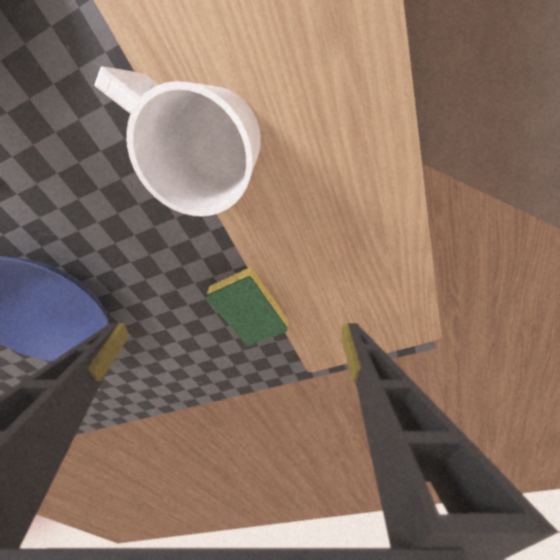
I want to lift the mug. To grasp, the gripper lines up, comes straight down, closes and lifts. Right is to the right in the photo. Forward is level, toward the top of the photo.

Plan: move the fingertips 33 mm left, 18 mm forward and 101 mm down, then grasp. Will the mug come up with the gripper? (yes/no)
no

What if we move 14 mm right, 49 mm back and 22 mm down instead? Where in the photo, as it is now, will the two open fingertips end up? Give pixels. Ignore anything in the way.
[191, 360] and [347, 360]

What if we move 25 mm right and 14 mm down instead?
[189, 309] and [385, 309]

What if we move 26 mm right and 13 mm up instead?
[175, 352] and [410, 352]

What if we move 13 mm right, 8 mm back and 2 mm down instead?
[161, 338] and [365, 338]
